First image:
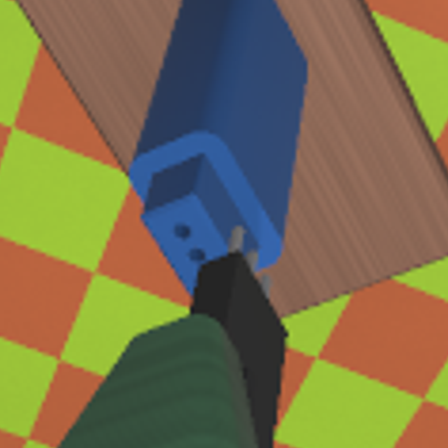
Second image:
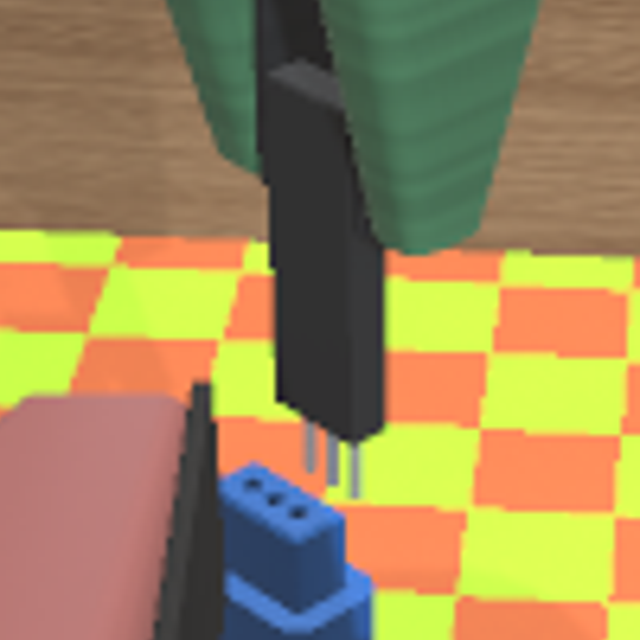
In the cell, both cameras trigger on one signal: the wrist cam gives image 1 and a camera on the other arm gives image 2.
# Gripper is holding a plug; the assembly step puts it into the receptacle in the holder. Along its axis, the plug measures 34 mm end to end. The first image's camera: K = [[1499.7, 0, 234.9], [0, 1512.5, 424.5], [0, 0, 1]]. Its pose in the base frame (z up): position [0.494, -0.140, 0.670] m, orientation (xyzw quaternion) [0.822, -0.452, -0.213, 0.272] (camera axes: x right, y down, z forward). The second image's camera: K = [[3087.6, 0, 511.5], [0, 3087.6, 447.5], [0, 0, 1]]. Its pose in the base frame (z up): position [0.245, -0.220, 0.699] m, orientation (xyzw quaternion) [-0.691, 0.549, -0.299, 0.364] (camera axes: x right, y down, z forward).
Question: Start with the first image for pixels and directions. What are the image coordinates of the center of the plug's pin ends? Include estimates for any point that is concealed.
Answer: [251, 255]
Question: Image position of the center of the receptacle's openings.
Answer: [196, 256]
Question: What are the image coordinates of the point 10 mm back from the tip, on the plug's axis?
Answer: [239, 328]
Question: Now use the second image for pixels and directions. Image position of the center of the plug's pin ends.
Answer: [332, 483]
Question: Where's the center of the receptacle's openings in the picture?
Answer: [274, 498]
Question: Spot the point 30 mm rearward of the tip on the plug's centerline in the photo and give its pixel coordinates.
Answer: [324, 129]
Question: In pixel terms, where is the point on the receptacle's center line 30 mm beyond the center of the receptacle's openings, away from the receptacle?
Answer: [261, 143]
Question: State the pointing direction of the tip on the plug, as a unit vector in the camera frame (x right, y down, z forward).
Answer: [-0.01, 0.83, 0.56]
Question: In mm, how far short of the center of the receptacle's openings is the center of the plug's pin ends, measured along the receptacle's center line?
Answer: 0.2 mm
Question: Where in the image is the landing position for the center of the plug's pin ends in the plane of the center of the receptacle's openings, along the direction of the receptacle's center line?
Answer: [332, 484]
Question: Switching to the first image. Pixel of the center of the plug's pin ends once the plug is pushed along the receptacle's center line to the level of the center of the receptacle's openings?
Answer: [252, 254]
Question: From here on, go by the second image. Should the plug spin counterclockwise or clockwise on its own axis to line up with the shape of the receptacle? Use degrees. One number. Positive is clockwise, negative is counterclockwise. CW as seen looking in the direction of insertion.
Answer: -1
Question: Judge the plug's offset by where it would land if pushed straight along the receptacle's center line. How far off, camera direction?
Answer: 1.6 mm too far from the camera.
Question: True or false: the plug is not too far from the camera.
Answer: False
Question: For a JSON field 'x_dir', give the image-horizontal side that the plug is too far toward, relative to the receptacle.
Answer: right
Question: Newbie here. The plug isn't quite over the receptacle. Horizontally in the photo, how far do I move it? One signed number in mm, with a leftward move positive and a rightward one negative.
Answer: +4.4 mm
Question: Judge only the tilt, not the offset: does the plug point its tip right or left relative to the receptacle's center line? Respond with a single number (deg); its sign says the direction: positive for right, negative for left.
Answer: 0
